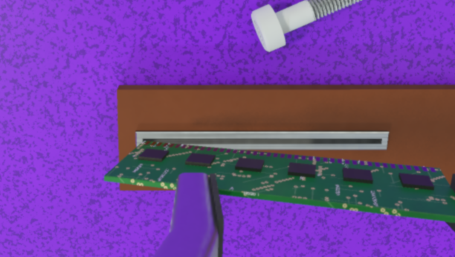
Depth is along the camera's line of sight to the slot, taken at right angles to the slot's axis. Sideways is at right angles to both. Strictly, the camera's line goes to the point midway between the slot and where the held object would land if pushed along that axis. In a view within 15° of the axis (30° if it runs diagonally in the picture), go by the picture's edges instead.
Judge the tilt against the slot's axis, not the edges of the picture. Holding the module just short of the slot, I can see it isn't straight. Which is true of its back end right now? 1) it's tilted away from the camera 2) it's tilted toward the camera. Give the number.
2
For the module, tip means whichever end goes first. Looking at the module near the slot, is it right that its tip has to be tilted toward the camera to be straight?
Yes
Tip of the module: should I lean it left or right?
Left.
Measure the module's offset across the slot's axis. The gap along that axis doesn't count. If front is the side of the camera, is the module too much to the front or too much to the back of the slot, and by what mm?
Too much to the front, 5 mm.
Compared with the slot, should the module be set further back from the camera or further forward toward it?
Further back
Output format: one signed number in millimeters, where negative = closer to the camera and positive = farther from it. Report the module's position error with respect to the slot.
-5
